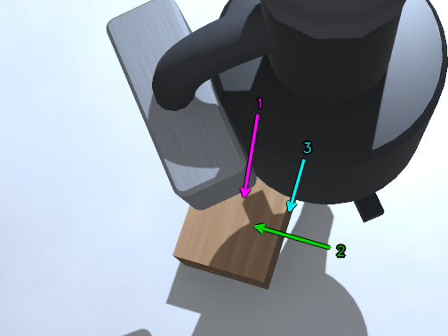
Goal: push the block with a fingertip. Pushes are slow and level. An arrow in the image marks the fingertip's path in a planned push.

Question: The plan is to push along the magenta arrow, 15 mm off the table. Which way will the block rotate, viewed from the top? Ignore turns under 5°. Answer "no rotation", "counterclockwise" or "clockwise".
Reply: no rotation
